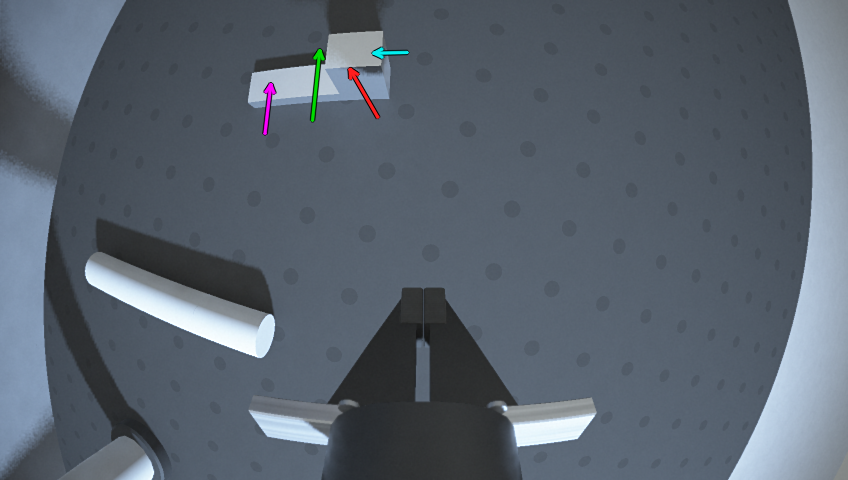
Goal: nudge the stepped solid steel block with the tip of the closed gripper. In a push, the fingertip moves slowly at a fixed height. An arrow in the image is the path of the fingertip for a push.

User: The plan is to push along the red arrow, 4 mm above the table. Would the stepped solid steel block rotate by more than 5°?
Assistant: Yes

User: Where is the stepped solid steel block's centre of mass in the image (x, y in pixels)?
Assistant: [337, 74]
